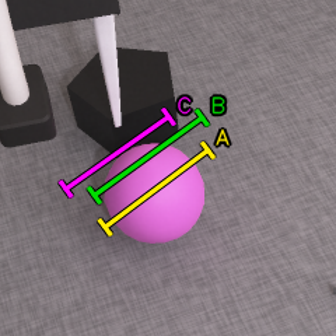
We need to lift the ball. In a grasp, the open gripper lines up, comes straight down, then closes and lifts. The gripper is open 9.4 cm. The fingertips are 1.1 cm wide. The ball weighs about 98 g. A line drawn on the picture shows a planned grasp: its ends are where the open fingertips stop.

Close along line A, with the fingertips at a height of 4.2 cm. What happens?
It's held firmly, and lifts cleanly.
